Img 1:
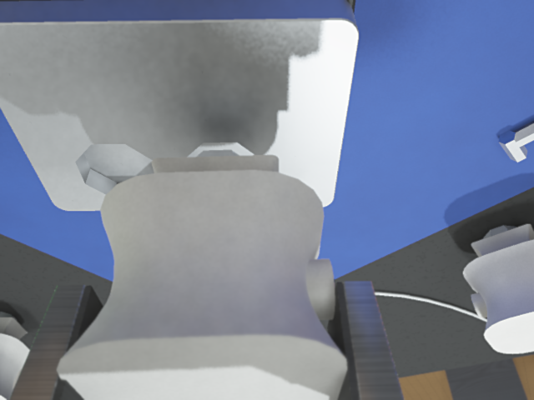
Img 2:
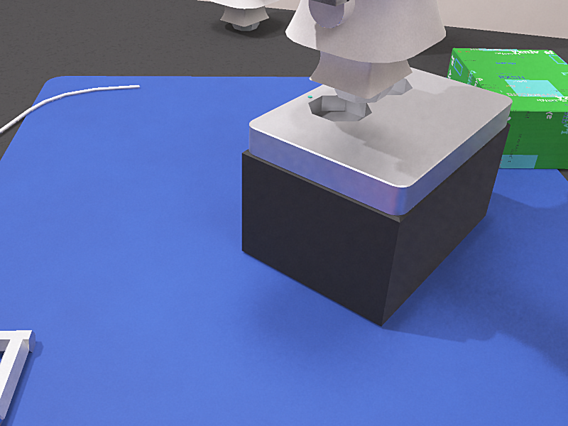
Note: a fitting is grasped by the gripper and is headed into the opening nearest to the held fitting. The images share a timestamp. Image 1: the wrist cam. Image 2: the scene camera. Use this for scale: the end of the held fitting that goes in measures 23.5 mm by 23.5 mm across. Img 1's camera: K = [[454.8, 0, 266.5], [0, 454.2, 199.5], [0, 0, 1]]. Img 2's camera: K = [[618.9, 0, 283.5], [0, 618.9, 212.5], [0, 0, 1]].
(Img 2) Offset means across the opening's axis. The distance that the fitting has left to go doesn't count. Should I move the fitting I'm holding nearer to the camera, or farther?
I should move it farther.
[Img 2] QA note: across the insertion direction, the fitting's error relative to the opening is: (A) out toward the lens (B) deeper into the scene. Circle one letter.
A
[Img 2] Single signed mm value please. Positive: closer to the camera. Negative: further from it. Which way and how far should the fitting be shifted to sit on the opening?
-4.7
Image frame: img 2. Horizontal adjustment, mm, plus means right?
-7.4 mm
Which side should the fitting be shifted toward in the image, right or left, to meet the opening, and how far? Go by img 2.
Left, 7.4 mm
